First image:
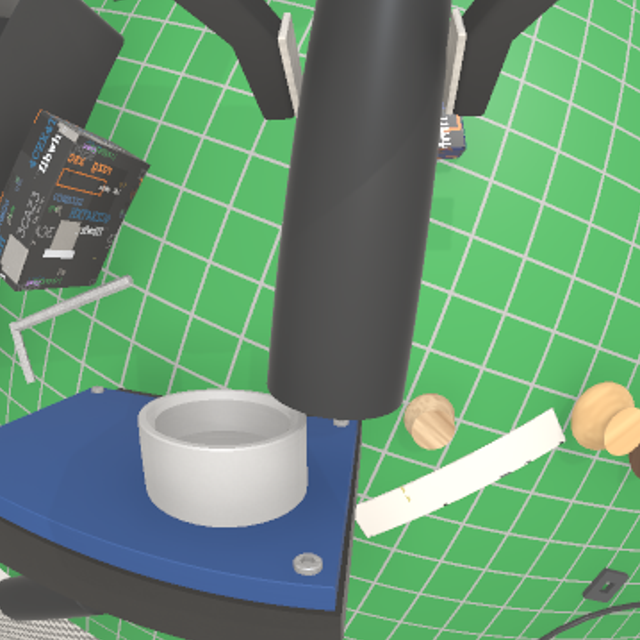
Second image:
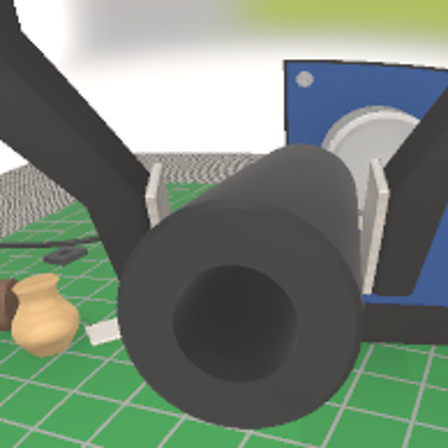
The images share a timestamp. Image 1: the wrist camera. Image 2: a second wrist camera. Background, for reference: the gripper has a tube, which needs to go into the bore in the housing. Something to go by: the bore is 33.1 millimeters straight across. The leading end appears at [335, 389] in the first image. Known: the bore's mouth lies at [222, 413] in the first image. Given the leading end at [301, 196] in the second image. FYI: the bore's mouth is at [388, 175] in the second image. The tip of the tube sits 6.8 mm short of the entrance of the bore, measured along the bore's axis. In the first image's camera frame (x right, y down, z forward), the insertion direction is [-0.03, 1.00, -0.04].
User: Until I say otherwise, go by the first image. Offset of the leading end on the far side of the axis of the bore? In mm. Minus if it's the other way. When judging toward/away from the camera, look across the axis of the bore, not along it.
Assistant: 0.0
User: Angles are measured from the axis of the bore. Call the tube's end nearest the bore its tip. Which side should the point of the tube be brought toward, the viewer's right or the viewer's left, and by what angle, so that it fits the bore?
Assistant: The viewer's right, 4°
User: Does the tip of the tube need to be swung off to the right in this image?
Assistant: Yes.
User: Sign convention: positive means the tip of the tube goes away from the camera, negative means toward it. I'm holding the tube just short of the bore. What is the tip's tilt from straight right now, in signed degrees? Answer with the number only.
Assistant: 6
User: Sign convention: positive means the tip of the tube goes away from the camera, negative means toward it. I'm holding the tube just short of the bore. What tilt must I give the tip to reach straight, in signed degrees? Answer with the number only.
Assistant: -6
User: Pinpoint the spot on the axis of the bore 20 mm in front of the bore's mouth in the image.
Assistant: [220, 332]
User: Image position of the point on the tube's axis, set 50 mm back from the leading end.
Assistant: [361, 178]
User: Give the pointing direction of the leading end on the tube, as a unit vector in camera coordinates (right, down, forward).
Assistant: [-0.13, 0.99, 0.05]
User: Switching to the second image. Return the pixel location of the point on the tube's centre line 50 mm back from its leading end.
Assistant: [282, 232]
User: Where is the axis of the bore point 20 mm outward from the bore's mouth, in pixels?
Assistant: [399, 190]
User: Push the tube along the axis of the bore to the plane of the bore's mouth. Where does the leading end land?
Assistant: [301, 191]
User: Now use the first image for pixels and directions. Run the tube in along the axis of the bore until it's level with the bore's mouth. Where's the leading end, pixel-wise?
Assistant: [334, 415]
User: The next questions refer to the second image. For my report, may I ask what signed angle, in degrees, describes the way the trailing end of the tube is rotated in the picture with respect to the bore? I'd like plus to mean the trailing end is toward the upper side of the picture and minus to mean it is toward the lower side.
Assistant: +5°
